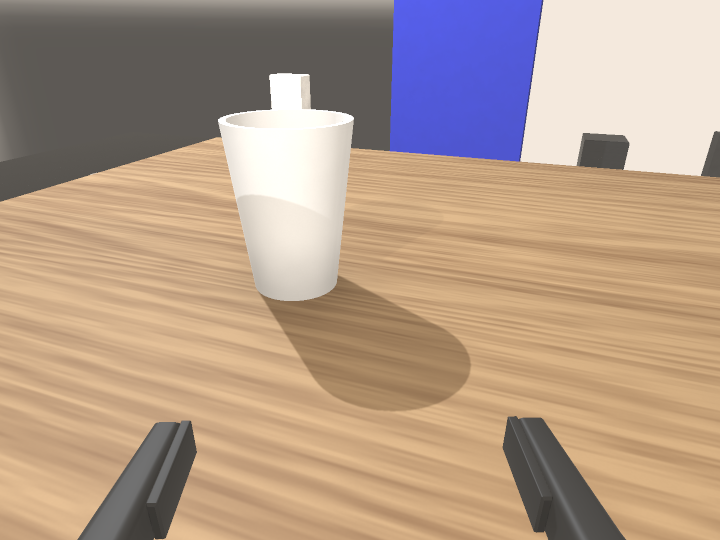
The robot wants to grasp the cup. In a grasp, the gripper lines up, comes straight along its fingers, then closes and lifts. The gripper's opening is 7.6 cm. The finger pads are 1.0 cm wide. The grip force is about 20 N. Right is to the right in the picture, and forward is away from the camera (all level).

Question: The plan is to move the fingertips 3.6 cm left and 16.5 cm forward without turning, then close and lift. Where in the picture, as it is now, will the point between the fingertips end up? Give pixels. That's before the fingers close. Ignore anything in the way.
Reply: (290, 213)

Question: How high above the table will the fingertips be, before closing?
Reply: 4.6 cm

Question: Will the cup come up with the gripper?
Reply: Yes
